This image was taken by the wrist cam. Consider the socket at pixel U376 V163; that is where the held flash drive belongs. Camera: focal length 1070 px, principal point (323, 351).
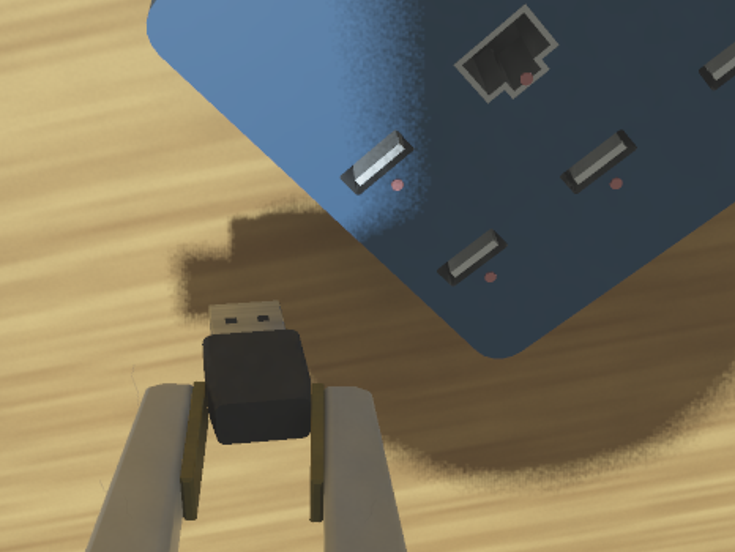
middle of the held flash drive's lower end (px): (244, 313)
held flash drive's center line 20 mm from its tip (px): (256, 379)
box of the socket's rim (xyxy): [338, 128, 415, 196]
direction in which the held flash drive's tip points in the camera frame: [-0.15, -0.55, 0.82]
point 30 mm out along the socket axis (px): (394, 261)
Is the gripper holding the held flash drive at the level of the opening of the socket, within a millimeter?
no
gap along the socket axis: 7.1 mm
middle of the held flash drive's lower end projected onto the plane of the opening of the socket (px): (244, 290)
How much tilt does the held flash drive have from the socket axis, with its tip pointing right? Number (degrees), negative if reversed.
-6
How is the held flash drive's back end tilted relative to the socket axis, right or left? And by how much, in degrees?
6 deg right
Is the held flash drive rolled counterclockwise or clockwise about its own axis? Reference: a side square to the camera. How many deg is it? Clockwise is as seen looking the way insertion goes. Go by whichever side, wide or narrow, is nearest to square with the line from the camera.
7 deg clockwise
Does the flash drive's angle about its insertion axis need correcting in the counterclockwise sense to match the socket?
Yes.
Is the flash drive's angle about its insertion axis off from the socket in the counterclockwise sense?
No.
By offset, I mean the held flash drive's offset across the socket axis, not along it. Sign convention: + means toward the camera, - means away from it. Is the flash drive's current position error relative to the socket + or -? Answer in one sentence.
The error is -.
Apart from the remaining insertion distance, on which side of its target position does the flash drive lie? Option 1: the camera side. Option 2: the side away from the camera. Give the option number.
2
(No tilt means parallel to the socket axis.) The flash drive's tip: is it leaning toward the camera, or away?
away
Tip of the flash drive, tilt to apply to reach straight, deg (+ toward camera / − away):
3°
